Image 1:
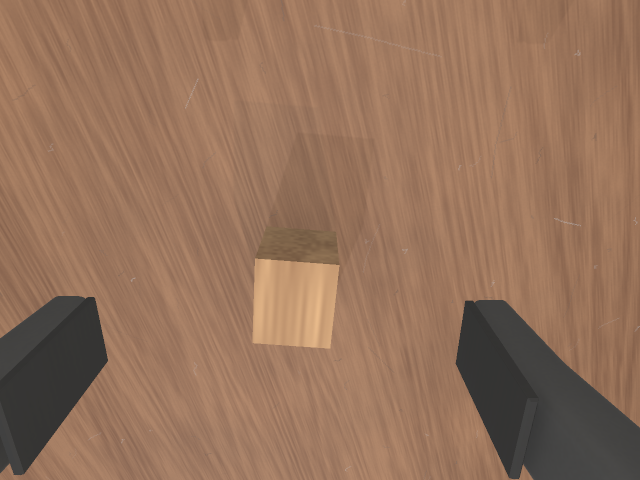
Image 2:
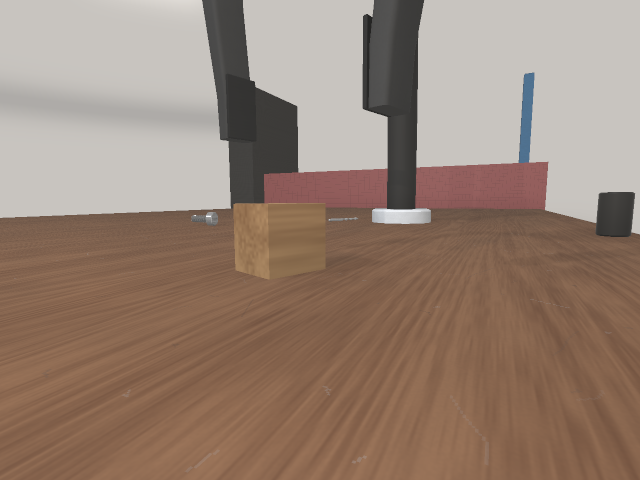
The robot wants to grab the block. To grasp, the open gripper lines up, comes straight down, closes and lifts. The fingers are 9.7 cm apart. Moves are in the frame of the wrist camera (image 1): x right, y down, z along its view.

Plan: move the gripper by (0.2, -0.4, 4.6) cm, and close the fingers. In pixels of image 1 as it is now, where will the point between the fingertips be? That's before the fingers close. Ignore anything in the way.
(297, 294)

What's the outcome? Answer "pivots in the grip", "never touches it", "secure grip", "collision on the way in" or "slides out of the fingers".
secure grip
